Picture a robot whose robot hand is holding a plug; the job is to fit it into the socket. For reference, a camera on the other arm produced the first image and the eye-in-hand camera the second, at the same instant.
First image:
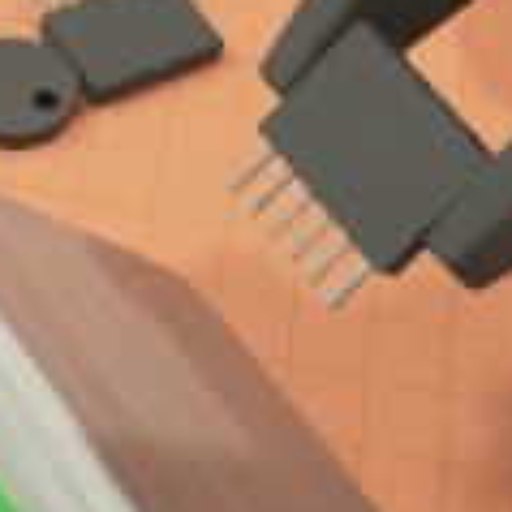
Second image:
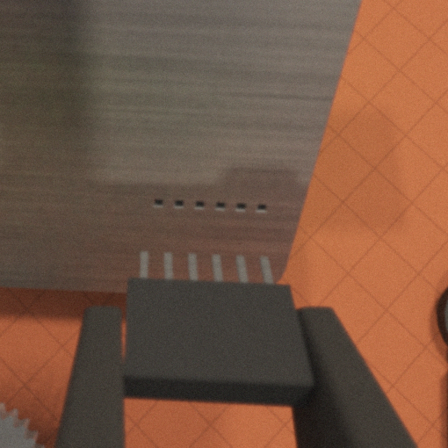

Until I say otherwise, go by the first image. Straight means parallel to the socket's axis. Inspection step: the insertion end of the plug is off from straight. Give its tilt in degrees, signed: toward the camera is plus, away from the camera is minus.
-6°
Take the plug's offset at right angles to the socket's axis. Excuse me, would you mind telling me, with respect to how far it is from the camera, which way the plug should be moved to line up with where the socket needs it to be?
Farther from the camera
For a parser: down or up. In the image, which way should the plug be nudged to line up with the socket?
up
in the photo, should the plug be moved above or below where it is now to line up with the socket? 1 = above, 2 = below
1
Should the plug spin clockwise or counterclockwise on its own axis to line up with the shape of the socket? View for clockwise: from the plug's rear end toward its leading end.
clockwise
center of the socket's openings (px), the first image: (178, 333)
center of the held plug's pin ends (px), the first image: (278, 247)
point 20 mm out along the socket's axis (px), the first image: (303, 211)
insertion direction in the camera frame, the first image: [-0.68, 0.71, 0.18]
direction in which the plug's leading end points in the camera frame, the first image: [-0.64, 0.71, 0.28]
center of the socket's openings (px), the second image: (210, 205)
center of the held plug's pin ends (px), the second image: (203, 257)
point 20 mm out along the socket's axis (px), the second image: (222, 299)
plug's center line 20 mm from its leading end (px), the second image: (213, 364)
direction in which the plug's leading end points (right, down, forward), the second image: [0.06, -0.51, 0.86]
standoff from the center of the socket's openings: 15.9 mm
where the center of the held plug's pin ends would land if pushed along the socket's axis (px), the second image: (195, 185)
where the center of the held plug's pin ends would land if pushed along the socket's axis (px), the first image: (176, 346)
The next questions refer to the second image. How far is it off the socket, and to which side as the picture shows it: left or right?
2.0 mm to the left
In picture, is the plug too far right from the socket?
No
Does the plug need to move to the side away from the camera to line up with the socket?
Yes
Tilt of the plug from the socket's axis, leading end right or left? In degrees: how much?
right, 1 degree
